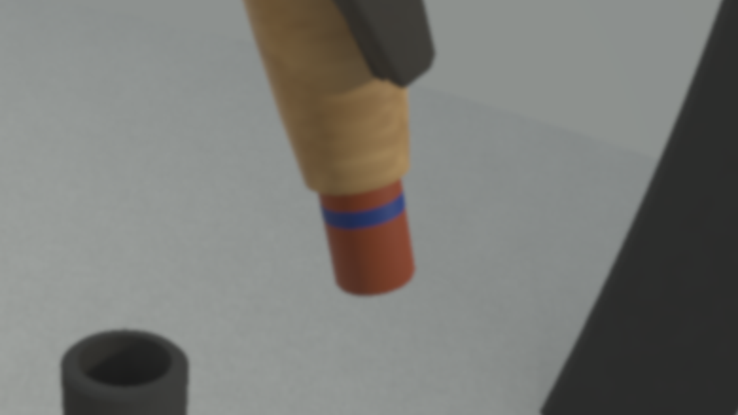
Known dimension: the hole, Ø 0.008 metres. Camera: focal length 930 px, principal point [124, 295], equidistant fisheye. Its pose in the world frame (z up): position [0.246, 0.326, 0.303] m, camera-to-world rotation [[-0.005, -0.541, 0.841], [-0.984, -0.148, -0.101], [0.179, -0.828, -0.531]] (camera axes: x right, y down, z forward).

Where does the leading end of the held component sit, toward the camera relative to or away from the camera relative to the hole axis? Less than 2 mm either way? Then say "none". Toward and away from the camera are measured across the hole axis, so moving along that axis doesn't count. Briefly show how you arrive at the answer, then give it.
Tip at [375, 277], hole at [124, 360]
Gap along the axis ≈ 3.9 mm
Pushed straight in, it lands at [370, 313]
Its miss has a component of 66.1 px away from the camera
Scale that way ≈ 5.84 px/mm
Offset = 66.1 / 5.84 = 11.3 mm
So: Away
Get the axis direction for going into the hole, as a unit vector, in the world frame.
[-0.07, -0.18, -0.98]
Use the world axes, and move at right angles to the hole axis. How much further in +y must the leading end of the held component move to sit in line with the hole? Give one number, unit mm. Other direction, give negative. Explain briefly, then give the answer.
Move right ≈ -21.4 mm, along [-0.17, -0.97, 0.19]
Move away from the camera ≈ -11.3 mm, along [0.98, -0.18, -0.04]
y: -21.4 × -0.97 + -11.3 × -0.18 = 22.8 mm
So: +22.8
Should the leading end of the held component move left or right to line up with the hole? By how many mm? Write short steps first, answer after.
Tip at [375, 277], hole at [124, 360]
Gap along the axis ≈ 3.9 mm
Pushed straight in, it lands at [370, 313]
Its miss has a component of 241.4 px right
Scale that way ≈ 11.28 px/mm
Offset = 241.4 / 11.28 = 21.4 mm
So: Left, 21.4 mm
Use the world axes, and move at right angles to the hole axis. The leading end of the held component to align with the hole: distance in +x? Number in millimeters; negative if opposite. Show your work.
Move right ≈ -21.4 mm, along [-0.17, -0.97, 0.19]
Move away from the camera ≈ -11.3 mm, along [0.98, -0.18, -0.04]
x: -21.4 × -0.17 + -11.3 × 0.98 = -7.4 mm
So: -7.4
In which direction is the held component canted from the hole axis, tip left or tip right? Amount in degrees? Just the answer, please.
Right, 16 deg
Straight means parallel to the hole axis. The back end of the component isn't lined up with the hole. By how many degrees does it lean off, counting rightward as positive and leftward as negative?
-16°
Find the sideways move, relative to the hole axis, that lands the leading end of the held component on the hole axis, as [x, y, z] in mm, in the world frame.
[-7.6, 22.7, -3.6]
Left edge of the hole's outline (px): [78, 355]
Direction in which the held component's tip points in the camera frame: [0.27, 0.87, 0.42]
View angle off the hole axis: 57 deg
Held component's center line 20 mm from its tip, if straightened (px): [400, 64]
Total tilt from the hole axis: 16 deg
